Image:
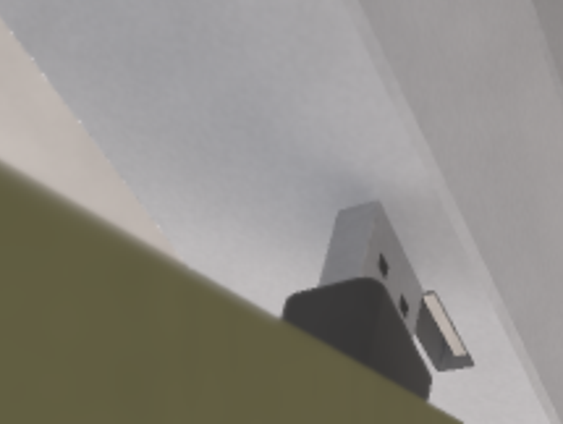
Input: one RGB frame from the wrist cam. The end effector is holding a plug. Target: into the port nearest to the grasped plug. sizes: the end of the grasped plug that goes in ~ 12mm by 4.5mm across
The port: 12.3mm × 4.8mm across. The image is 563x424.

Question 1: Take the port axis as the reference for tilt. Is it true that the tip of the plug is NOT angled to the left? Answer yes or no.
no

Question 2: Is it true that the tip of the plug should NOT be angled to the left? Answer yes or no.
yes

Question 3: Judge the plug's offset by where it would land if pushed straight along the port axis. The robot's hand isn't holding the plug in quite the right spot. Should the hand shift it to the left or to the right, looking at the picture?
It should shift it to the right.

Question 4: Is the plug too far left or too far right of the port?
left

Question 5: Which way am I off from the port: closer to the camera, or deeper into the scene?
Closer to the camera.

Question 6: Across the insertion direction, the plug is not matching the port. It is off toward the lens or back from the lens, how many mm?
Toward the lens, 11.9 mm.

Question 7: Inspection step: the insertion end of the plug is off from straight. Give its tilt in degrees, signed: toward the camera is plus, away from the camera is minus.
-3.6°

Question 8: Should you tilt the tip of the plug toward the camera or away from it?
toward
